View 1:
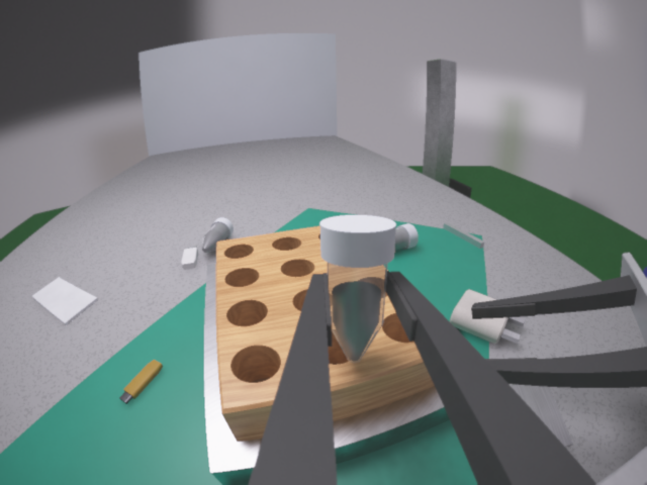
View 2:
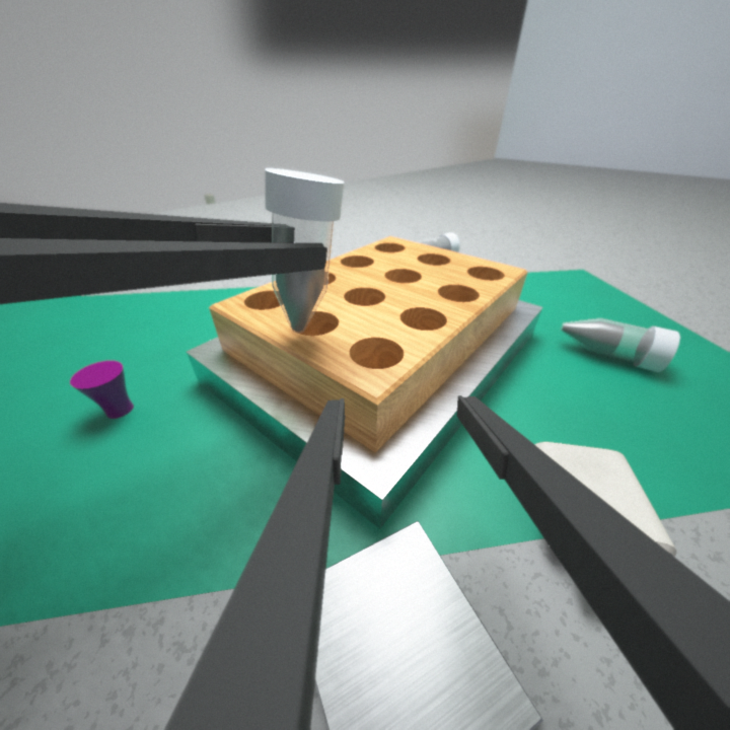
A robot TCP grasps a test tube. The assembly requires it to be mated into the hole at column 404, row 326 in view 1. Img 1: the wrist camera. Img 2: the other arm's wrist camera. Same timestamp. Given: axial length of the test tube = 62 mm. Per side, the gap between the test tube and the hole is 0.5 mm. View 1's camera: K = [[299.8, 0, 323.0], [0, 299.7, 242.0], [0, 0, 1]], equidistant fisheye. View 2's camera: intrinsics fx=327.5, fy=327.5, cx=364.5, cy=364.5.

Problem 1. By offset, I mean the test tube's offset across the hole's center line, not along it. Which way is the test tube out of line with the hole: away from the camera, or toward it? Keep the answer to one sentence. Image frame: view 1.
It is out of line toward the camera.
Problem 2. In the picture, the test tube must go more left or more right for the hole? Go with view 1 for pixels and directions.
More right
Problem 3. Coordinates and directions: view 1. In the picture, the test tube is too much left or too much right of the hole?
Too much left
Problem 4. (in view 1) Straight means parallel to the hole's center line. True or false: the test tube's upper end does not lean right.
true
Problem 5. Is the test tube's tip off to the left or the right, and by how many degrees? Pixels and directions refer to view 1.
The right, 2°
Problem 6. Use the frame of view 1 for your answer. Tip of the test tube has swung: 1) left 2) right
2
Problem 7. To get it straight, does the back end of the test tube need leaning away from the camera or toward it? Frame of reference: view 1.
Toward the camera
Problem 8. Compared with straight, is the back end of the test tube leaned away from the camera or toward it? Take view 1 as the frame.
Away from the camera
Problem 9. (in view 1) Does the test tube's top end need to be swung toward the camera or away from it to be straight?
The top end needs to be swung toward the camera.
